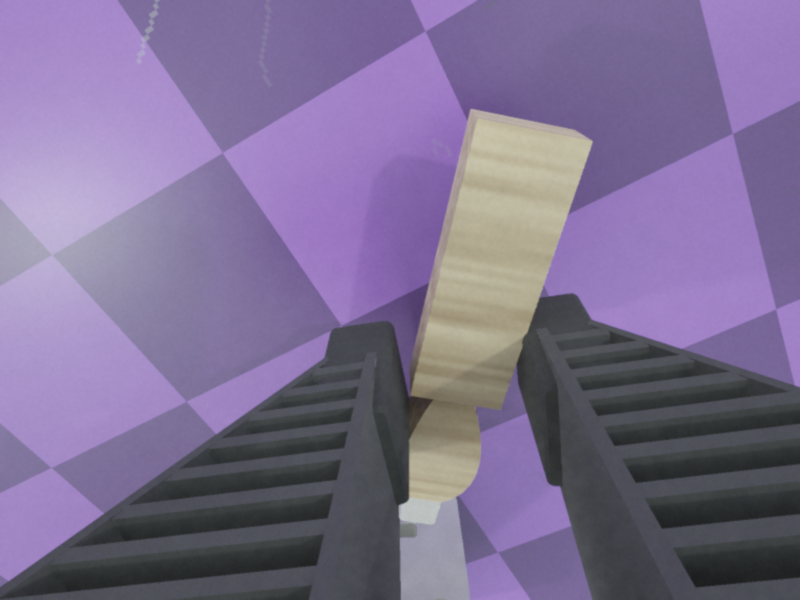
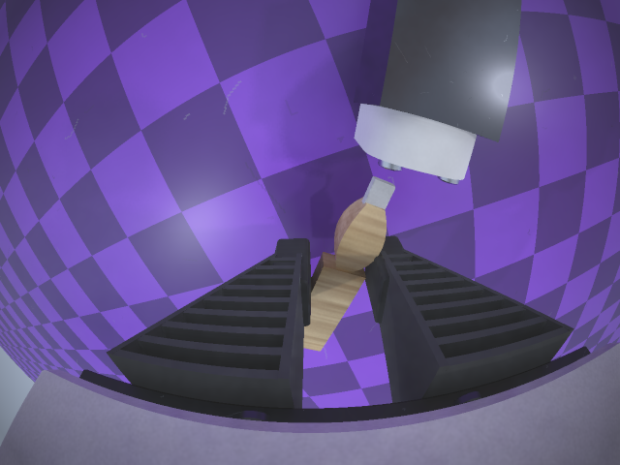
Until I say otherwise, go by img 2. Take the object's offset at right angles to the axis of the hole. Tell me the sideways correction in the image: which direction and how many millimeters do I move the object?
Right, 1.8 mm

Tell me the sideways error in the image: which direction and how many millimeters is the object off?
Left, 1.8 mm

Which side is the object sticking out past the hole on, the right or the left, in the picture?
left

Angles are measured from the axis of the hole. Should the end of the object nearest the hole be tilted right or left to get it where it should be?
left

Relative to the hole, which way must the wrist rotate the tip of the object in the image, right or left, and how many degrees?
Left, 10 degrees

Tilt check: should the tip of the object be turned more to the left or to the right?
left

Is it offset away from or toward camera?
Toward

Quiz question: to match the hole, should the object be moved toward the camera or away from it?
Away from it

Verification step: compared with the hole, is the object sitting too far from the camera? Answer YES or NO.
NO
